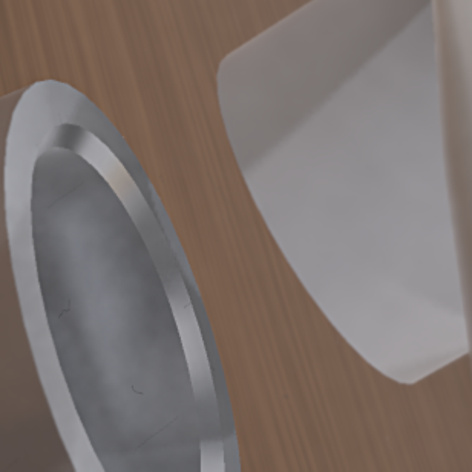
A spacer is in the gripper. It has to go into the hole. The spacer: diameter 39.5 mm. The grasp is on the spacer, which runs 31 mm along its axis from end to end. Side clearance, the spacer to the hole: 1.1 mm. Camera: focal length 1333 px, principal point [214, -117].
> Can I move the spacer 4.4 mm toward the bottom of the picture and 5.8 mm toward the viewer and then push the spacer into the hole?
No. Swing the spacer's back end 9.4° toward the bottom of the picture and 6.2° away from the viewer, pivoting on its leading end. Then make that move, and slide it straight in.
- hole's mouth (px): [134, 326]
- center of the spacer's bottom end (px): [323, 210]
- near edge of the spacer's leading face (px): [270, 231]
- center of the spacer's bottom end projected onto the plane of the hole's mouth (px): [137, 281]
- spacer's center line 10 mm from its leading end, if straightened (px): [409, 177]
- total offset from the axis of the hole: 7.3 mm
